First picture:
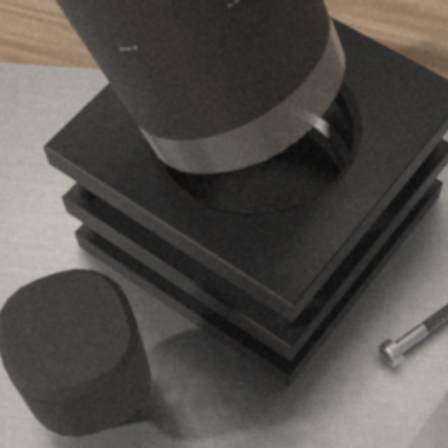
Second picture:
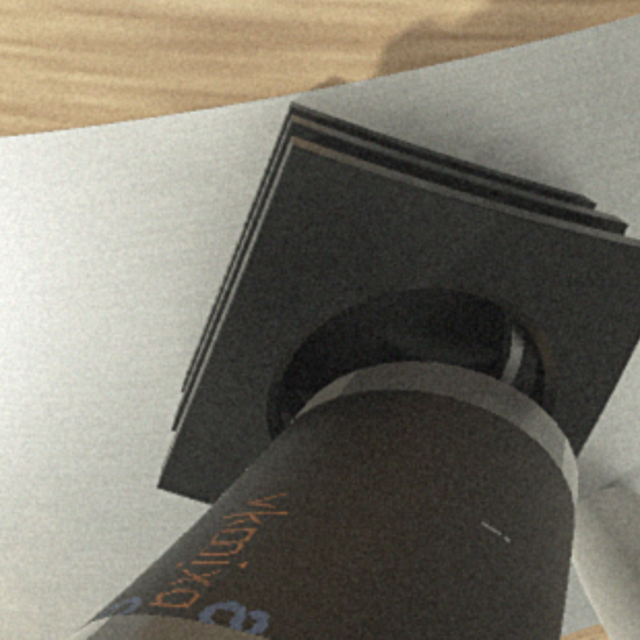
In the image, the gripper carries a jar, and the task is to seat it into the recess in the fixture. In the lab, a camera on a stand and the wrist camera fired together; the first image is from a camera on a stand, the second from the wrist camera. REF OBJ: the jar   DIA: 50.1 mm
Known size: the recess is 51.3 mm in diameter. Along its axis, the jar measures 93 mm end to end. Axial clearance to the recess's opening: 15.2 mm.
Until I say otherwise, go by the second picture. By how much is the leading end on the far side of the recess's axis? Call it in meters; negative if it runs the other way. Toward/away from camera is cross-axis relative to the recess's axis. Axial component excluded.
0.0051
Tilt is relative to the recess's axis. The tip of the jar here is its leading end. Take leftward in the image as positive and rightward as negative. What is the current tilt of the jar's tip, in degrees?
-22°
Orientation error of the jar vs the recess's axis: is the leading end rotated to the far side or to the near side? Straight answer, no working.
far side
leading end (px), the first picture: [246, 99]
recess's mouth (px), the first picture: [254, 125]
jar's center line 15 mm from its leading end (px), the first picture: [220, 49]
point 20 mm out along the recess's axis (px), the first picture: [253, 68]
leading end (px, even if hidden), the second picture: [430, 477]
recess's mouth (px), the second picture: [416, 409]
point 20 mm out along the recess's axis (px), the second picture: [437, 470]
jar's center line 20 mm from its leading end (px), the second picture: [398, 544]
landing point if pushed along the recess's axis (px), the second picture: [415, 430]
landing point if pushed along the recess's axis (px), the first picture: [248, 140]
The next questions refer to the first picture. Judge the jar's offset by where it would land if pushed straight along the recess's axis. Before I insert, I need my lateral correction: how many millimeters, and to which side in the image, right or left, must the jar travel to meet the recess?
1.7 mm, right
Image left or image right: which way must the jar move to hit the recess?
Image right
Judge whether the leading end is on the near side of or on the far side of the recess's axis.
near side
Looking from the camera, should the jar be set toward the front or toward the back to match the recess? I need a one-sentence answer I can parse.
It should be set toward the back.
